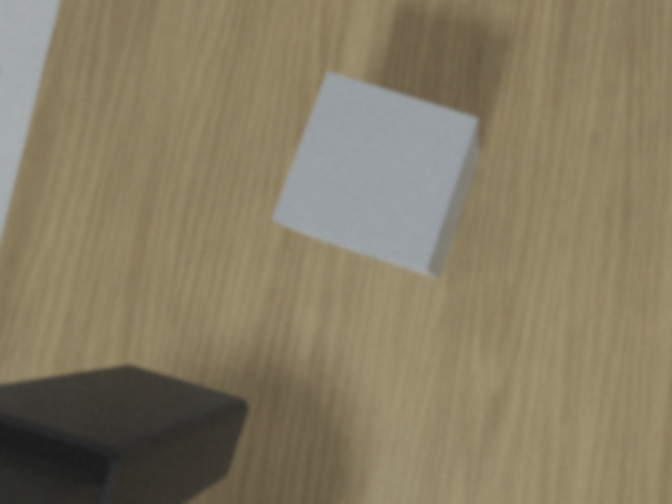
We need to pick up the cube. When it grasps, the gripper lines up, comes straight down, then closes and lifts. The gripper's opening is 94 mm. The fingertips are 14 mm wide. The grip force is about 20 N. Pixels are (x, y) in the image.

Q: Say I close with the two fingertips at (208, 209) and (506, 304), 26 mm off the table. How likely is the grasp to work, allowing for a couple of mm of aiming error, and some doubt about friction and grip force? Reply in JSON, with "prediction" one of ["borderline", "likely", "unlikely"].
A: {"prediction": "likely"}
